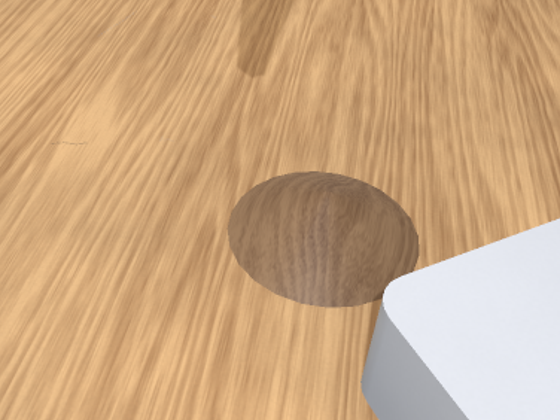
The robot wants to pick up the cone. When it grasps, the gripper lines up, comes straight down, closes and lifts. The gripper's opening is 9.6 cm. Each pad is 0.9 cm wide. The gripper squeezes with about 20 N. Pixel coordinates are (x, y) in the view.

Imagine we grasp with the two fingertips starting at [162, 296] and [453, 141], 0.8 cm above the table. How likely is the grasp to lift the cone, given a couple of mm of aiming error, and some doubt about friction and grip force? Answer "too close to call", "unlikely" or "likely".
unlikely
